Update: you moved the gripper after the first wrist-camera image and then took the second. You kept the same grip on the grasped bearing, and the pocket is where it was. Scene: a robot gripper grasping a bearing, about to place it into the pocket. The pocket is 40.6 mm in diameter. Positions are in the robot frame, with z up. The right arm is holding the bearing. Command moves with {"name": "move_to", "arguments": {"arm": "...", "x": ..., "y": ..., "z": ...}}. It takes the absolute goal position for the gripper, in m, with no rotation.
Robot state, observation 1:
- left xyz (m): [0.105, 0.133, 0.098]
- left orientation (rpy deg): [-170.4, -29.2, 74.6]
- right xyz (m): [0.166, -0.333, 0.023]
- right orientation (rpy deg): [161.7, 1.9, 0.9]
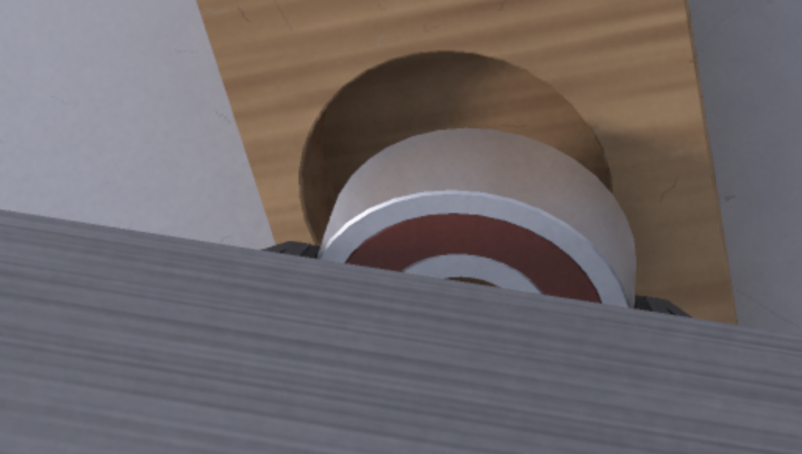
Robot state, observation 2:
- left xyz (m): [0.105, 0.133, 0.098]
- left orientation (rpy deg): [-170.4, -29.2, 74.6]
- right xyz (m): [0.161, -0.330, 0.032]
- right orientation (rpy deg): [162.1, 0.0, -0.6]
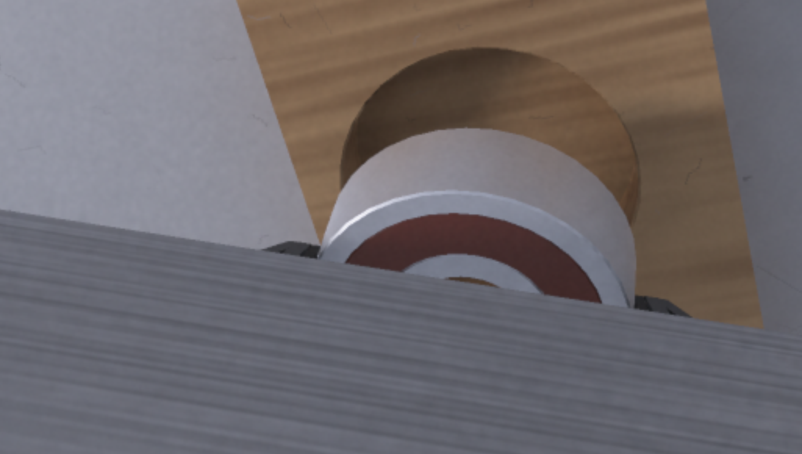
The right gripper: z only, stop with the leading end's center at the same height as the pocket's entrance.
{"name": "move_to", "arguments": {"arm": "right", "x": 0.161, "y": -0.330, "z": 0.019}}
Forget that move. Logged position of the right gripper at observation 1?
[0.166, -0.333, 0.023]
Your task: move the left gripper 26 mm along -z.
{"name": "move_to", "arguments": {"arm": "left", "x": 0.105, "y": 0.133, "z": 0.072}}
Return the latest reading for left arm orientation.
[-170.4, -29.2, 74.6]
